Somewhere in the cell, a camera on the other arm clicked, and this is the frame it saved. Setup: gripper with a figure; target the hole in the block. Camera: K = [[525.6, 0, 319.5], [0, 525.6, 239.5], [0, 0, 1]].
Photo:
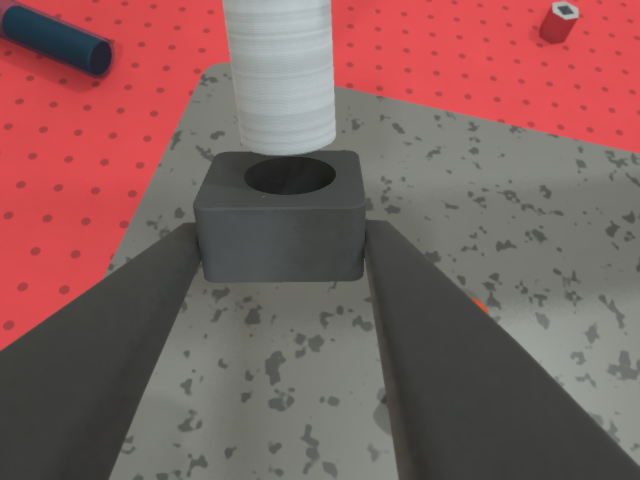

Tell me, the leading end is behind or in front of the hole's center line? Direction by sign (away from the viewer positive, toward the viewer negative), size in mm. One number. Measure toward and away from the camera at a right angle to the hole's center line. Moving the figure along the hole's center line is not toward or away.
0.0
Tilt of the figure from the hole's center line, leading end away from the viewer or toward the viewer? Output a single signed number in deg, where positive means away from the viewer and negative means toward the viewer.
-1
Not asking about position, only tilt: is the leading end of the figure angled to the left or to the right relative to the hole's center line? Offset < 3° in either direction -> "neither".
neither
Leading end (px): (288, 139)
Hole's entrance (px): (290, 174)
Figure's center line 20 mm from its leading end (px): (281, 56)
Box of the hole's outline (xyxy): [243, 156, 335, 194]
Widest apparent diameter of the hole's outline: 92 px
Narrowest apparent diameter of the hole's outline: 38 px
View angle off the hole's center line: 66°
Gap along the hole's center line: 9.6 mm
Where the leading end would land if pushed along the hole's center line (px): (290, 174)
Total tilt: 2°
